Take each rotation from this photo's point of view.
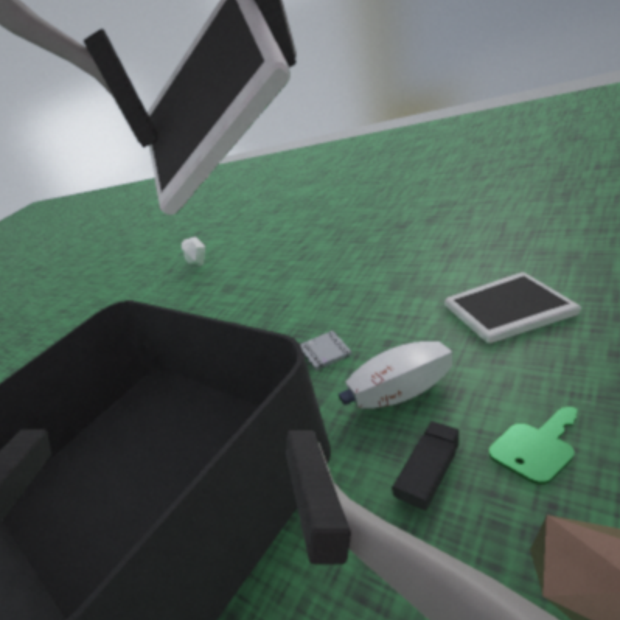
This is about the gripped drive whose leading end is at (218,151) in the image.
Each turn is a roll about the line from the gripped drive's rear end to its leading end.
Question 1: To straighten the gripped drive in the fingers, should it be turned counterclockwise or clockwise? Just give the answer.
Clockwise
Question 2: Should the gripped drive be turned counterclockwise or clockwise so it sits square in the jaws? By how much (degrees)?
Clockwise, 26 degrees
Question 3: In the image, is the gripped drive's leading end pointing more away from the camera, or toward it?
Toward
